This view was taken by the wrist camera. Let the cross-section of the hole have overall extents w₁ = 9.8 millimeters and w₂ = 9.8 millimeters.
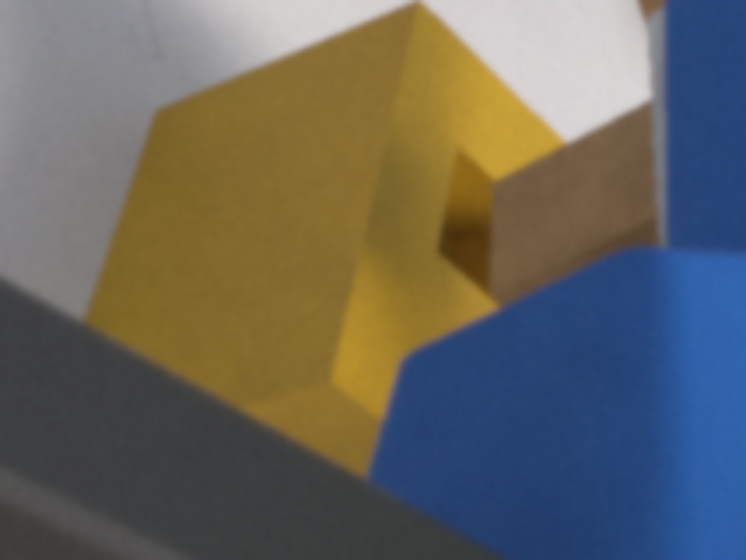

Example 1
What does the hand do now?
Tilt the grasped item's tail end 7.6° toward the bottom of the picture, pivoting on its leading end. Turn it 4.1° clockwise, as seen from its tail end. Shift the grasped item 3.6 mm toward the top of the picture and 7.2 mm to the far side. Then push it straight in.
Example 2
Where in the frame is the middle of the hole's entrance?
[487, 233]
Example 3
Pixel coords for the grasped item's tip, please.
[532, 272]
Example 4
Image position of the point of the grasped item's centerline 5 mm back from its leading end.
[588, 244]
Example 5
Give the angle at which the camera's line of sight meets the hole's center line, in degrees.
56.1°
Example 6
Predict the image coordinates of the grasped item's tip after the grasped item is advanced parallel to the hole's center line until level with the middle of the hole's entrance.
[449, 298]
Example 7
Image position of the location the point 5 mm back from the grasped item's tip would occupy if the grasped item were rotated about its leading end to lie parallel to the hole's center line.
[591, 253]
